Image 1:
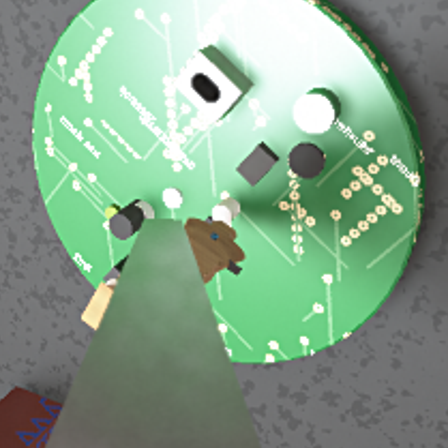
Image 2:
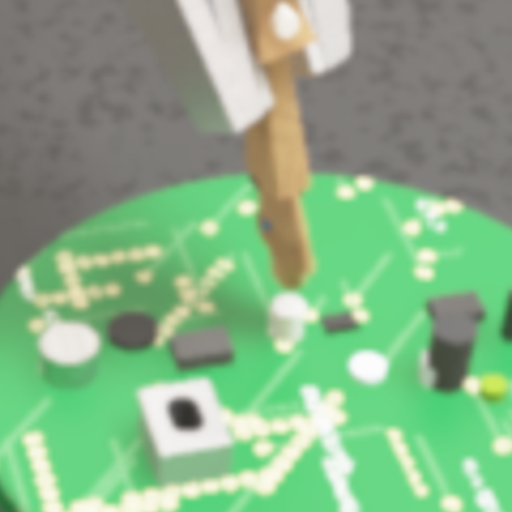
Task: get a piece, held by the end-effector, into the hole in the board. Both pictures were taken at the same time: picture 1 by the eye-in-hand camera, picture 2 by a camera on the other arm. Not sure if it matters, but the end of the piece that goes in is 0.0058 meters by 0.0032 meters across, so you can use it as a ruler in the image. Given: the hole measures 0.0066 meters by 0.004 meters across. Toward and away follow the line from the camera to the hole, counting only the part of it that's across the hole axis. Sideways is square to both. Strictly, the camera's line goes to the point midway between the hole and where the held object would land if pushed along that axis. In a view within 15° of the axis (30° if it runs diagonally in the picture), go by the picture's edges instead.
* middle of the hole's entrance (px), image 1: (205, 88)
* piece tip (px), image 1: (224, 230)
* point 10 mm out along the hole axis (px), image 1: (183, 101)
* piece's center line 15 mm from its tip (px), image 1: (200, 253)
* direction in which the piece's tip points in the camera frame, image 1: [0.37, -0.21, 0.90]
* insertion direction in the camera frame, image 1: [0.46, -0.31, 0.83]
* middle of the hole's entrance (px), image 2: (184, 414)
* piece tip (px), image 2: (288, 278)
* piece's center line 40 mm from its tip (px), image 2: (262, 19)
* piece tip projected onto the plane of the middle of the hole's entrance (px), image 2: (287, 281)
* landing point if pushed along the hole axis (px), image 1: (225, 229)

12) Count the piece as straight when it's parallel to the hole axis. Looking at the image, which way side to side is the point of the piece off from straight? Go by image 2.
Right

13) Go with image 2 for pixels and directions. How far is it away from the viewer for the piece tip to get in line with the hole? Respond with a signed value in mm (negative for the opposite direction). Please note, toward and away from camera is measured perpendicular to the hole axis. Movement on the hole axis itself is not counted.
-27.1

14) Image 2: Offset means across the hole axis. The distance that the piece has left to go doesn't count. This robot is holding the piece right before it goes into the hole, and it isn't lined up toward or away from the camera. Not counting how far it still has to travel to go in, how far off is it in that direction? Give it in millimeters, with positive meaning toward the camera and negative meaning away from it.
-27.1 mm

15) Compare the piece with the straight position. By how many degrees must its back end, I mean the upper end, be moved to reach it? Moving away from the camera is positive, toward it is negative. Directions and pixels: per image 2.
+2°

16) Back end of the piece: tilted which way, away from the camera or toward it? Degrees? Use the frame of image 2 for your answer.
Toward the camera, 2°

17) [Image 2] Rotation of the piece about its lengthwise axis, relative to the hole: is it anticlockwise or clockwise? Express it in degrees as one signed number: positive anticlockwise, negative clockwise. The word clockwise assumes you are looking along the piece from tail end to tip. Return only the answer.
12

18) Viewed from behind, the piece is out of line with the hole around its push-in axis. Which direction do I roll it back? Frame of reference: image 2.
Clockwise

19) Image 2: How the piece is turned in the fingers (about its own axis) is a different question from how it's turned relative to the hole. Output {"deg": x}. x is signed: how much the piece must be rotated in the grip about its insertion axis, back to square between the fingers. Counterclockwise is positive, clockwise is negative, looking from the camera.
{"deg": 24}

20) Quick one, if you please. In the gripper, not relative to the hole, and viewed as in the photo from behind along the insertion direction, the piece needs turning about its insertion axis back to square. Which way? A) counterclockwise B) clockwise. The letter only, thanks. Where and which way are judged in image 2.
A

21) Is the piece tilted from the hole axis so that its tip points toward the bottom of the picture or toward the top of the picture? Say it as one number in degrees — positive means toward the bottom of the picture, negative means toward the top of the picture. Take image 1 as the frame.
1
